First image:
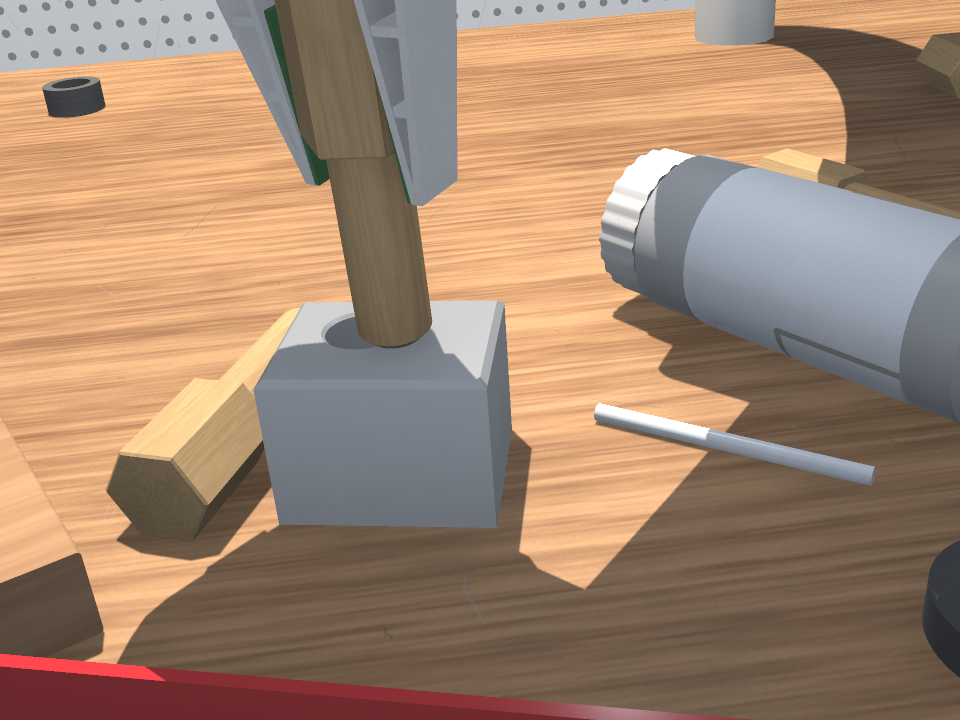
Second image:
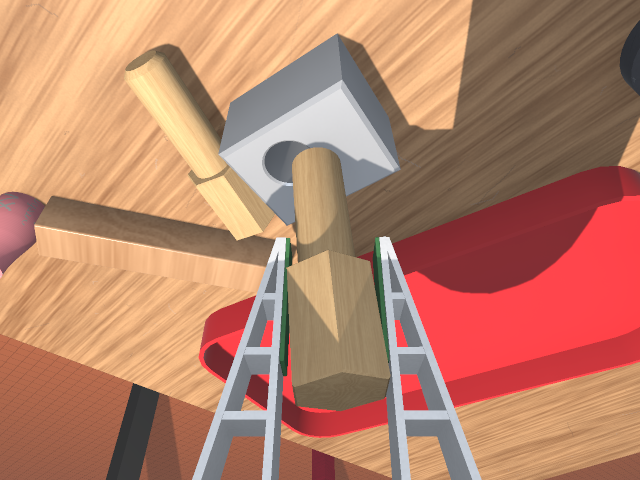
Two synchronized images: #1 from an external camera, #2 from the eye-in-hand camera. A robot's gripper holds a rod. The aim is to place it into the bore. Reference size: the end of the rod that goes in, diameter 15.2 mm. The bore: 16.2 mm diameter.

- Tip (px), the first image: [396, 332]
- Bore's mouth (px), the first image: [363, 329]
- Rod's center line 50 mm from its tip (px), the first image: [359, 100]
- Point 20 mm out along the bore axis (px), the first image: [351, 239]
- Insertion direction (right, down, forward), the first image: [0.07, 0.88, 0.48]
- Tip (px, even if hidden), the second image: [315, 162]
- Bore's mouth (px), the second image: [290, 164]
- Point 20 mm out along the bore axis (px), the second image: [288, 205]
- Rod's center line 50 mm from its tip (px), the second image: [330, 298]
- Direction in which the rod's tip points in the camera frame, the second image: [-0.08, -0.78, 0.62]
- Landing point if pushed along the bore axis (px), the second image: [315, 160]
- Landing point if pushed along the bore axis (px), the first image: [396, 336]
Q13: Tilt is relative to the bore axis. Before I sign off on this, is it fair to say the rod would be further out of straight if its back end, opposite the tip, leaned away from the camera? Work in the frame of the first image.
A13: No
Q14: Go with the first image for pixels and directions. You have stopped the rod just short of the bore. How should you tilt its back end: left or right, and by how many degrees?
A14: Right, 2°
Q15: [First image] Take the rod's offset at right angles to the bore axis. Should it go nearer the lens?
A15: No
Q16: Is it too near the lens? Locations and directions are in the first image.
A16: Yes
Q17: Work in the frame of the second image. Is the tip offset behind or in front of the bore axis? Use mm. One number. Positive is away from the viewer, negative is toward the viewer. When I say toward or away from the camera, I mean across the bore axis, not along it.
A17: -1.6
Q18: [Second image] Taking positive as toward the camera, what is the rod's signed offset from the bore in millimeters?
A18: +1.6 mm
